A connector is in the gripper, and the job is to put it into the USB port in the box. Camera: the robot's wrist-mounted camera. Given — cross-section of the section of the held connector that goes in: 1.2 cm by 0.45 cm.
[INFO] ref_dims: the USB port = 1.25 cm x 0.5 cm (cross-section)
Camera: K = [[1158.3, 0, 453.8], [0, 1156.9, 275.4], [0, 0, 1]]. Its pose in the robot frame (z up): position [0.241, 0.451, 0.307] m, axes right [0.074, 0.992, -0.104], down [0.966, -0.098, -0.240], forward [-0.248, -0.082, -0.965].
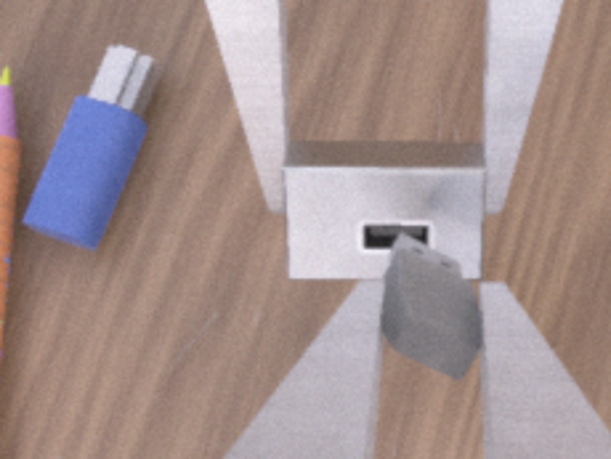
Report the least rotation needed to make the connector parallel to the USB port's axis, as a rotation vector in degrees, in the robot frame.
[2, 5, -2]
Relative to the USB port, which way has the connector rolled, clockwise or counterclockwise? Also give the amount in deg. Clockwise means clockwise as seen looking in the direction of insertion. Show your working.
Across its leading end, its midline runs from (394, 242) to (454, 272)
Matched to the USB port, that would run from (390, 257) to (458, 257)
So it's rolled about 28° clockwise
Answer: Clockwise, 28 deg
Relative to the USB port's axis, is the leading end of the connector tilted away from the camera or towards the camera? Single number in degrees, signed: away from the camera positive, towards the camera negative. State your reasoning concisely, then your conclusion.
If it were straight, the connector would be seen about 24° from end-on
It's seen about 20° from end-on
Its back end leans 24 - 20 = 4° towards the camera, so its leading end points away from the camera
Answer: 4
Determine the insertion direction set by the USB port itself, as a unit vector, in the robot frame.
[-0.64, -0.07, -0.77]
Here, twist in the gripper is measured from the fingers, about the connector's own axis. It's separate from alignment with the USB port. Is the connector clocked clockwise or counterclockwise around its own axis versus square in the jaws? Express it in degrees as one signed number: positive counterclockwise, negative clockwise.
-27
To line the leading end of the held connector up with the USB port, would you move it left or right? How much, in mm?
Left, 5.2 mm
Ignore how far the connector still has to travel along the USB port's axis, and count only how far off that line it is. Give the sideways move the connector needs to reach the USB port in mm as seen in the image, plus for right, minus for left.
-5.2 mm
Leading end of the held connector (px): (424, 257)
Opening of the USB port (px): (395, 237)
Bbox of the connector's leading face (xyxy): [388, 232, 460, 282]
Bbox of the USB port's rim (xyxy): [361, 224, 429, 249]
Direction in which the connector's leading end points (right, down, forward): [-0.06, -0.35, 0.94]
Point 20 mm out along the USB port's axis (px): (394, 283)
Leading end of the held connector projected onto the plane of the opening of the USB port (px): (423, 234)
